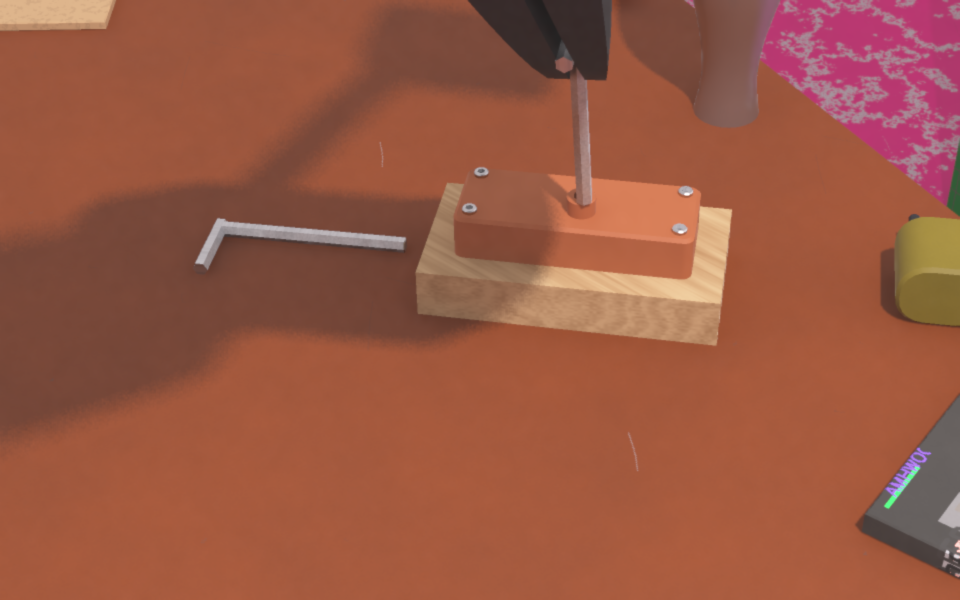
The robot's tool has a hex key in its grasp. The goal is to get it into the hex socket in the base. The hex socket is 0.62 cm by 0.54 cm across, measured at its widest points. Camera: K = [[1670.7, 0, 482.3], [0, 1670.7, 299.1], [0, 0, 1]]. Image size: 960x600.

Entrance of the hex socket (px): (581, 195)
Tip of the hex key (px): (584, 201)
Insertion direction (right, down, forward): [0.02, 0.78, 0.63]
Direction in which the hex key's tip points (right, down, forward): [0.08, 0.75, 0.65]
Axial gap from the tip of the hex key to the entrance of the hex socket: 0 mm
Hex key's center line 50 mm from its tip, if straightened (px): (587, 80)
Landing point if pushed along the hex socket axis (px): (584, 202)

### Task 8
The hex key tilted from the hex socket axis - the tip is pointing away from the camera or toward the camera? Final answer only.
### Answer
Away

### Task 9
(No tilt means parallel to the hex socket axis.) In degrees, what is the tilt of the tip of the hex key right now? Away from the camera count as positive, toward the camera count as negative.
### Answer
+2°

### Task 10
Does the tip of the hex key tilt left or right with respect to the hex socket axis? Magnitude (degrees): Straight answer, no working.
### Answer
Right, 3°

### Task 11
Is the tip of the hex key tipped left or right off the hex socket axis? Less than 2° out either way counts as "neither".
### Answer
Right

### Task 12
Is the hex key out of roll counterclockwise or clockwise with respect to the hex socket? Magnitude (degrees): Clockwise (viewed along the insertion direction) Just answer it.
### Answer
0°

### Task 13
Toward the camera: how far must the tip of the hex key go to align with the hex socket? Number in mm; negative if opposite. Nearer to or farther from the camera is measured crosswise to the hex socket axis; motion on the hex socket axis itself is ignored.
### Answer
-4

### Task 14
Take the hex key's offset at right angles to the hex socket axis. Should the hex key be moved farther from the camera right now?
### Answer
Yes
